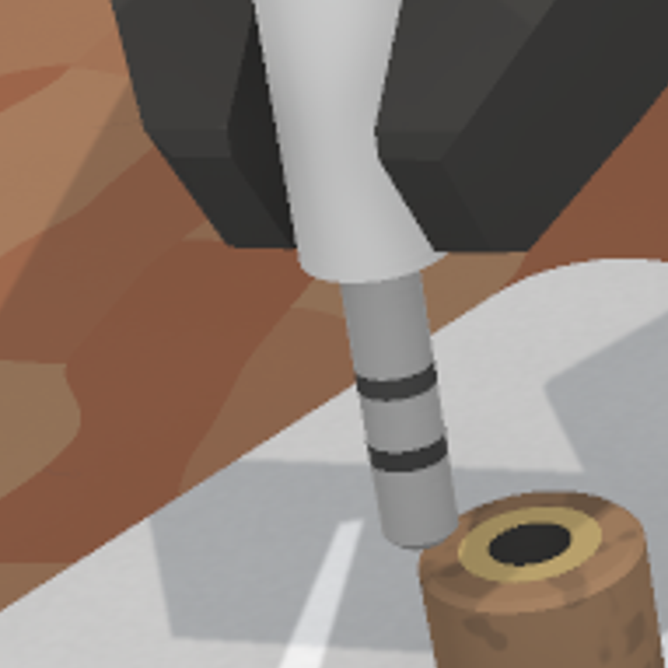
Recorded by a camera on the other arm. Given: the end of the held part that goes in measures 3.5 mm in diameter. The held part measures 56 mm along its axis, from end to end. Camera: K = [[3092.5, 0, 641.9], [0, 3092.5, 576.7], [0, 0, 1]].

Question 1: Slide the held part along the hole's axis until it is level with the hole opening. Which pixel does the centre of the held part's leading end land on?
x=428, y=571
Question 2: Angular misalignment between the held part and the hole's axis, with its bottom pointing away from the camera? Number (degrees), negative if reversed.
-1
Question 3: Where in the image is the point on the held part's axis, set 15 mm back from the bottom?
x=372, y=229
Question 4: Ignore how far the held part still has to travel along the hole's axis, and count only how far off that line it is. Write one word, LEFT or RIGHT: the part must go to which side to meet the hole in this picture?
RIGHT
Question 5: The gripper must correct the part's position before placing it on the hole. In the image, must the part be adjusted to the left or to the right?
To the right
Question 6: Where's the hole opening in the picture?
x=530, y=544
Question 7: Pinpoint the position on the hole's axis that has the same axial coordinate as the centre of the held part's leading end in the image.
x=524, y=509
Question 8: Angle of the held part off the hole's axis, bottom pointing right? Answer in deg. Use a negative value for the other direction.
-1
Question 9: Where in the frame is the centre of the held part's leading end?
x=422, y=536
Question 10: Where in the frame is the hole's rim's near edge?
x=534, y=565
